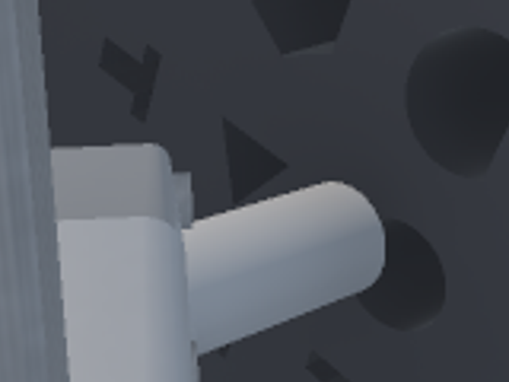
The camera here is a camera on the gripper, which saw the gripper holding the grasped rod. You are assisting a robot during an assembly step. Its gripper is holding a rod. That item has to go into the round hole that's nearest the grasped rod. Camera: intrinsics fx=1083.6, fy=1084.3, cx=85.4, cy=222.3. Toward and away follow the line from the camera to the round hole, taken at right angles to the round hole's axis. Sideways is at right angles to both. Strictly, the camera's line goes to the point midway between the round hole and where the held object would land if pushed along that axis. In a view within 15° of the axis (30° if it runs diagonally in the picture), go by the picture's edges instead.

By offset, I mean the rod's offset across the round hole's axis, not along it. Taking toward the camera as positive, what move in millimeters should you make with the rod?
4 mm
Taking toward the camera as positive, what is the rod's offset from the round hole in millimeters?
-4 mm
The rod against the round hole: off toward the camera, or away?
away
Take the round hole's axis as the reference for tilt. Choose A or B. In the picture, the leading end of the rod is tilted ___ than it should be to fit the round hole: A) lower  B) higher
A
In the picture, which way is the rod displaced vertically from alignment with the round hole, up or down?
Up
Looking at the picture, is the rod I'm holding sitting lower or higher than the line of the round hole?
higher
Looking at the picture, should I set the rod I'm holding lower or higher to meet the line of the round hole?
lower
